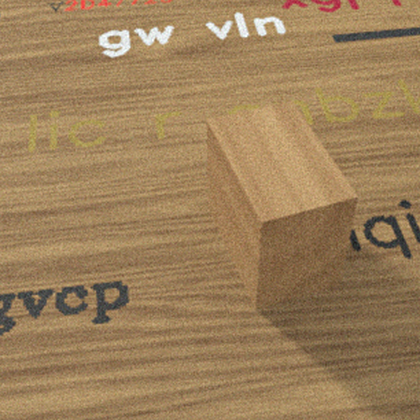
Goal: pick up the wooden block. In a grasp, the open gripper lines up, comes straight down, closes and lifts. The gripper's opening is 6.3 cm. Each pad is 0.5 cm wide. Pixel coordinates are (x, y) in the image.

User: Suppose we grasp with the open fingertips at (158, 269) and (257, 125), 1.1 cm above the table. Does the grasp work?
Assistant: No.
